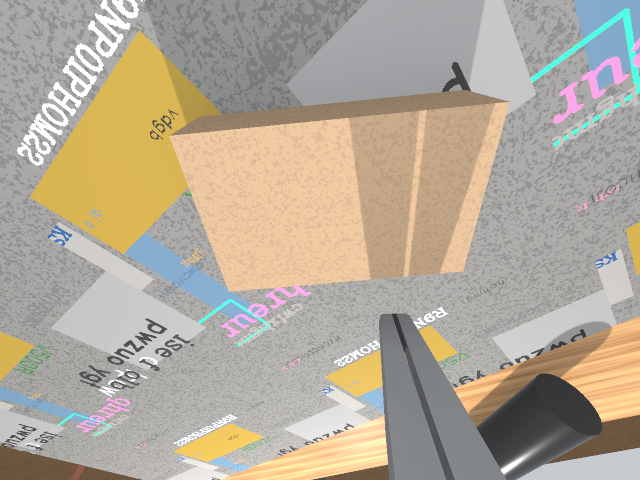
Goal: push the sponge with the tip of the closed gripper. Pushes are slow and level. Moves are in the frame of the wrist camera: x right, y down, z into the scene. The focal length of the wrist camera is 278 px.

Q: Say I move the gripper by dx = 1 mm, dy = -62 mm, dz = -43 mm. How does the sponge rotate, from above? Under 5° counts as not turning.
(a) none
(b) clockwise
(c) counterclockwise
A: c

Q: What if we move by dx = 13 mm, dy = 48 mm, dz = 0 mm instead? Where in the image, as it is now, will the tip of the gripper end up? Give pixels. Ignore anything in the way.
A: (417, 409)

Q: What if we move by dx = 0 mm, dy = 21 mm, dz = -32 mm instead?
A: (414, 392)
